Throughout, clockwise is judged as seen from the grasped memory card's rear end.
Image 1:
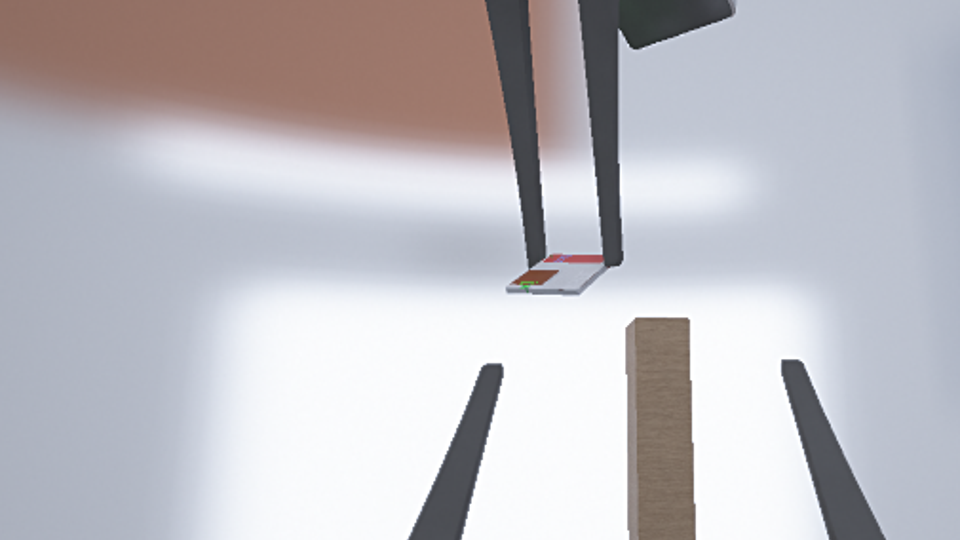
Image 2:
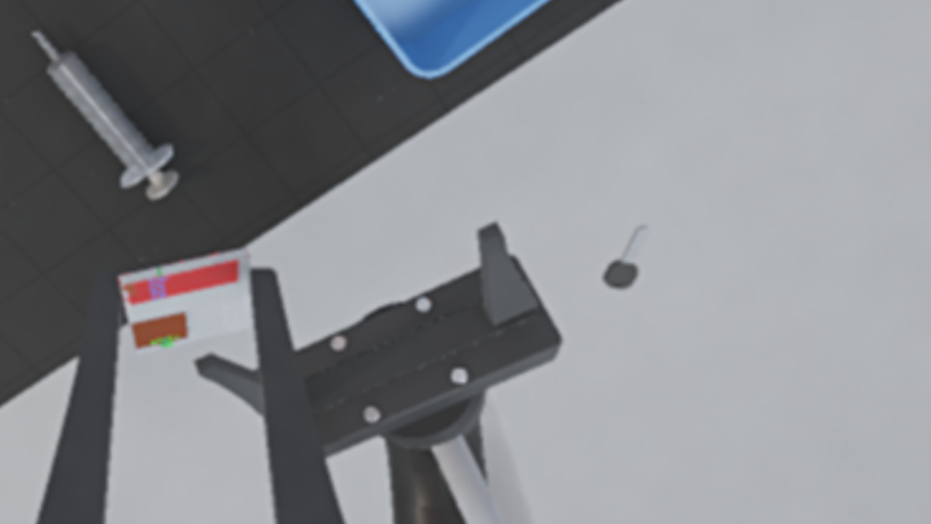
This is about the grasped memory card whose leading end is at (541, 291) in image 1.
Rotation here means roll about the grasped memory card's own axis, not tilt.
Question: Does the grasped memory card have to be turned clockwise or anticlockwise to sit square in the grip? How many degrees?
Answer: clockwise, 12°
